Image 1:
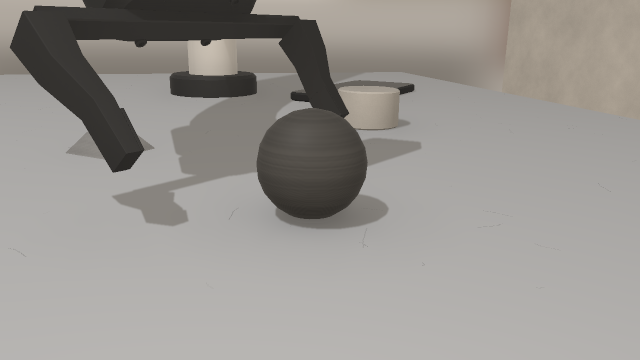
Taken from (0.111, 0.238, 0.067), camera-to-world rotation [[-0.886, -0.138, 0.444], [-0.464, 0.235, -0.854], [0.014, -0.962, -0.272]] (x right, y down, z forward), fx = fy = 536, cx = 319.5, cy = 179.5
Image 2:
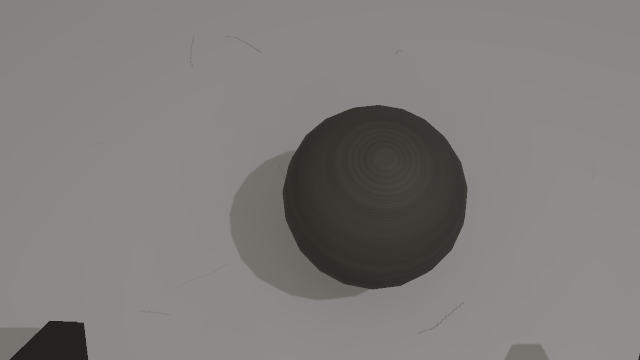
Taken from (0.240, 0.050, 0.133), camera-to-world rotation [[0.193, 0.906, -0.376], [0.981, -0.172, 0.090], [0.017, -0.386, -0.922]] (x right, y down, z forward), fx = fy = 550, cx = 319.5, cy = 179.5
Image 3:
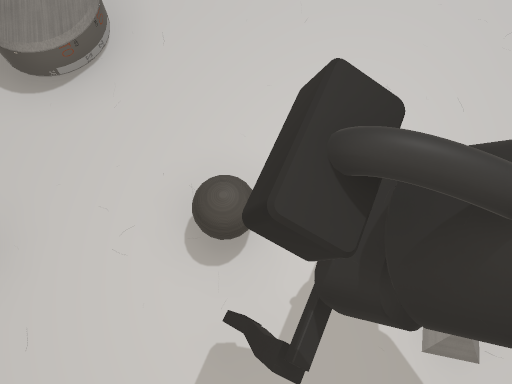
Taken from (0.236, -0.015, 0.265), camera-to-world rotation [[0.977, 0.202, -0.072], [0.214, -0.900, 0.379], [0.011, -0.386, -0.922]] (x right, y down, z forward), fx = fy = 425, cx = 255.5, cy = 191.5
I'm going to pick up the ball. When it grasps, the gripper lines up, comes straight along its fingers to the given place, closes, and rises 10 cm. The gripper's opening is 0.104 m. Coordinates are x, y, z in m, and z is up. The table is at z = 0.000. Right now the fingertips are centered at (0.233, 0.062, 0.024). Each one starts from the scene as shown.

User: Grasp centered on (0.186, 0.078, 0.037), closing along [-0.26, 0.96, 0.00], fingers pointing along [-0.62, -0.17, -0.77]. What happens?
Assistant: It slips out of the fingers as they lift.

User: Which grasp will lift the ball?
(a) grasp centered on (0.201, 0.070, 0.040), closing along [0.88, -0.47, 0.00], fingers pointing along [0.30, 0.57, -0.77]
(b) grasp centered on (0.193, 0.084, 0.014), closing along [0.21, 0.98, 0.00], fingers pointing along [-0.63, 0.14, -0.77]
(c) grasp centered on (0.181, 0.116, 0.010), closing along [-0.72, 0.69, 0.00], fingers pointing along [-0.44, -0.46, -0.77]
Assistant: (b)

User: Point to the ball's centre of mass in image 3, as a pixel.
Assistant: (224, 207)

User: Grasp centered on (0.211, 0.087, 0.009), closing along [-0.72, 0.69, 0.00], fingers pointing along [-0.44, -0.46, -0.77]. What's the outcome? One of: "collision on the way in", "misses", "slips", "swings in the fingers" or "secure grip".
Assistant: slips

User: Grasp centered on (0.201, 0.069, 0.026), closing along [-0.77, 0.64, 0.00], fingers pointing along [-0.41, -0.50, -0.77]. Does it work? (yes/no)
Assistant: yes

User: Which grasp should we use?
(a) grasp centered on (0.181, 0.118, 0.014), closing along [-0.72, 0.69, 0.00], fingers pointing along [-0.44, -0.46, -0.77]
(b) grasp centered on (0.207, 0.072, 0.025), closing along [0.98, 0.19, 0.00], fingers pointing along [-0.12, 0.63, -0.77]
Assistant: (b)

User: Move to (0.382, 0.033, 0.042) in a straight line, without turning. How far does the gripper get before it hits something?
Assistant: All the way
